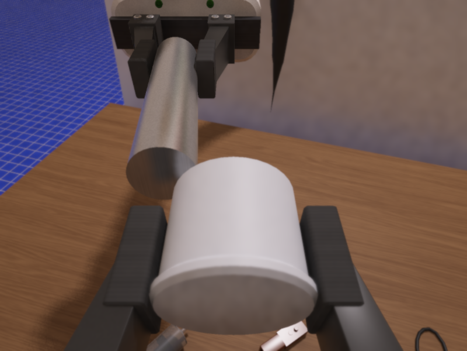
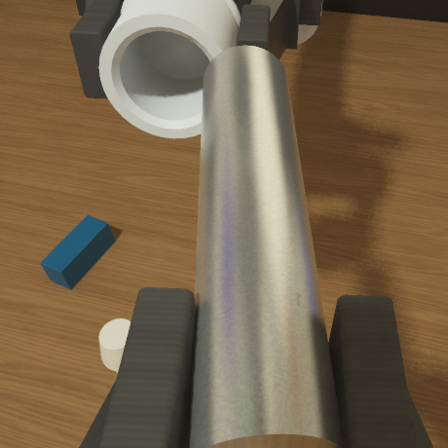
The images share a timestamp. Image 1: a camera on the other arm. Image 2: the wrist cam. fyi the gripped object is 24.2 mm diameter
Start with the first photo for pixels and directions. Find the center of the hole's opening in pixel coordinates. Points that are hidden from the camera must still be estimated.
(233, 200)
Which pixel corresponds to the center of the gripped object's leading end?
(162, 175)
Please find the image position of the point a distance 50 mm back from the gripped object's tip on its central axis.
(171, 103)
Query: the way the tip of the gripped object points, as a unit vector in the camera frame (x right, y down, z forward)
[0.09, 0.67, -0.74]
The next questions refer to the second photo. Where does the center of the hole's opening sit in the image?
(166, 81)
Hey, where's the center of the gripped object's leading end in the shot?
(245, 85)
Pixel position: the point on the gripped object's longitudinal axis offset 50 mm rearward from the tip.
(252, 210)
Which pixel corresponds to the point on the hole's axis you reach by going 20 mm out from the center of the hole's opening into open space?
(154, 116)
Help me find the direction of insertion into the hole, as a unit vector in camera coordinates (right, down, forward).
[0.02, -0.70, 0.71]
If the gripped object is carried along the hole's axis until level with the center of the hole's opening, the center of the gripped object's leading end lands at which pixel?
(247, 72)
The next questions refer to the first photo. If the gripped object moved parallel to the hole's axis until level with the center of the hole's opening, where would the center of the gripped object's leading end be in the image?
(158, 192)
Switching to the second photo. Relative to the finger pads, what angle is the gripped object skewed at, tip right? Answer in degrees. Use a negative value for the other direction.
-5
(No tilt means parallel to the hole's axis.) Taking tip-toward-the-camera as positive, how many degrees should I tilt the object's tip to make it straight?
-3 degrees
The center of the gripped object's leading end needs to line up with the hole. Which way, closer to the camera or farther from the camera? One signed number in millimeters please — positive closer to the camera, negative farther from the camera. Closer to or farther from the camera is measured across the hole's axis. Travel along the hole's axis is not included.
-10.4
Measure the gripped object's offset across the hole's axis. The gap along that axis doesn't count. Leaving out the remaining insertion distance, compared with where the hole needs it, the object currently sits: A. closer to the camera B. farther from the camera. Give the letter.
A
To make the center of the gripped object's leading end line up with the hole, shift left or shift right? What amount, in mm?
Left, 22.4 mm
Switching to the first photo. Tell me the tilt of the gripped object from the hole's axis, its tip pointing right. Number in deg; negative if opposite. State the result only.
4
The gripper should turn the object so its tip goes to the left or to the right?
So the tip goes to the left.
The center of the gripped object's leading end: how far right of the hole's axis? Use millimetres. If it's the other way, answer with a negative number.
-24.7
